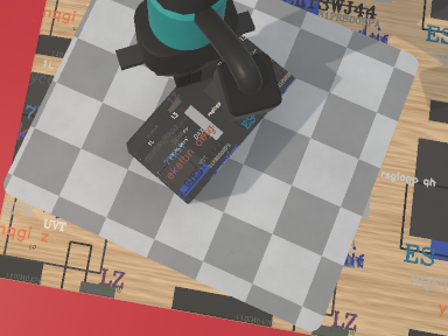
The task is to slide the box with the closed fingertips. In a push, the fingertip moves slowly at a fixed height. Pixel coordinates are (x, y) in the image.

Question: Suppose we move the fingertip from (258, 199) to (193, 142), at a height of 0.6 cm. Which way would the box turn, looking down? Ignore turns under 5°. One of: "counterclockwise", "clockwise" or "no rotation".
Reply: clockwise
